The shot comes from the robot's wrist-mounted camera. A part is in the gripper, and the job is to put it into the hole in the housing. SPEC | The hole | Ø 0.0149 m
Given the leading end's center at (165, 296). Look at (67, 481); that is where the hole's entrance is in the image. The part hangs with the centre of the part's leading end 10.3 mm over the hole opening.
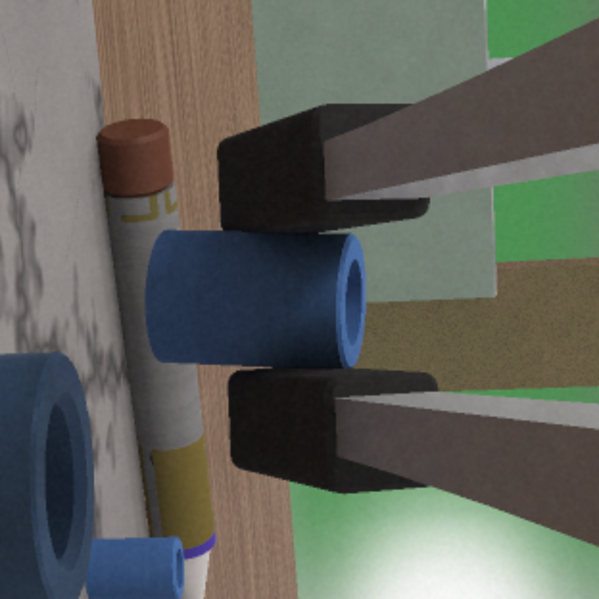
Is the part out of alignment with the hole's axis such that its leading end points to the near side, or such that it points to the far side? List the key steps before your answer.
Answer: Leading end at (165, 296)
10 mm back along its center line: (270, 299)
If it were straight, that would be at (272, 291)
The difference has a component of 1.7 px to the near side
At about 1.3 px/mm, that's 1.7 / 1.3 = 1.3 mm
Its rear end leans asin(1.3 / 10) = 7° that way, so its leading end points to the far side
Answer: far side

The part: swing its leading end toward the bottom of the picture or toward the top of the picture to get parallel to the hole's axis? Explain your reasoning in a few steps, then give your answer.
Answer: Leading end at (165, 296)
10 mm back along its center line: (270, 299)
If it were straight, that would be at (272, 291)
The difference has a component of 8.9 px toward the bottom of the picture
At about 10.87 px/mm, that's 8.9 / 10.87 = 0.8 mm
Its rear end leans asin(0.8 / 10) = 5° that way, so its leading end points toward the top of the picture
Answer: down

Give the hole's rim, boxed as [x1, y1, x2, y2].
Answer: [47, 402, 84, 560]

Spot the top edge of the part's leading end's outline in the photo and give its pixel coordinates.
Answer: (168, 230)

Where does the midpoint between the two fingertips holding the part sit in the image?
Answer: (272, 301)

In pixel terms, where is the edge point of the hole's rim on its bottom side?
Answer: (69, 560)

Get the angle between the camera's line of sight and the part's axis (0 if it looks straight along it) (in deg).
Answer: 73°

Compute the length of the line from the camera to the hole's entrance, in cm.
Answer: 15.6 cm

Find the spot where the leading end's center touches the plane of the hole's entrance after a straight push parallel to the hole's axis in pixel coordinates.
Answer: (57, 301)

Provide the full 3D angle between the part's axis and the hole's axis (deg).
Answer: 9°
